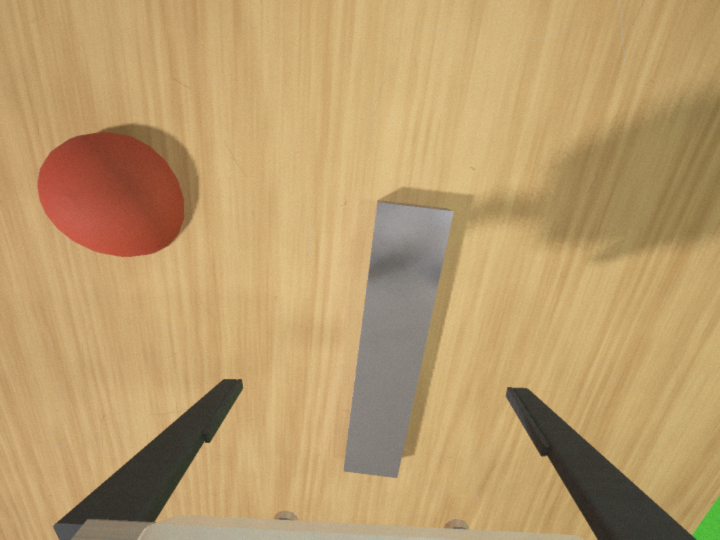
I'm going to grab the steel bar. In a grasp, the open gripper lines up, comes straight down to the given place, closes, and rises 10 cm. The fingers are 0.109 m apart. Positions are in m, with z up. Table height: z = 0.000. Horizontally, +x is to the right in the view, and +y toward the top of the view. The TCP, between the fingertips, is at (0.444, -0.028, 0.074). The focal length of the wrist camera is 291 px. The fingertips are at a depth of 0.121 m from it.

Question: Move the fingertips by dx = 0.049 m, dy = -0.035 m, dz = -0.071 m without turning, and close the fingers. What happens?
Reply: A finger hits the steel bar on the way in.

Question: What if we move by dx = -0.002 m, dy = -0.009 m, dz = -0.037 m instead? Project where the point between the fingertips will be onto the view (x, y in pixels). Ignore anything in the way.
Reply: (368, 353)

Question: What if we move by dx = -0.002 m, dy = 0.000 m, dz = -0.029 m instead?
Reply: (369, 347)
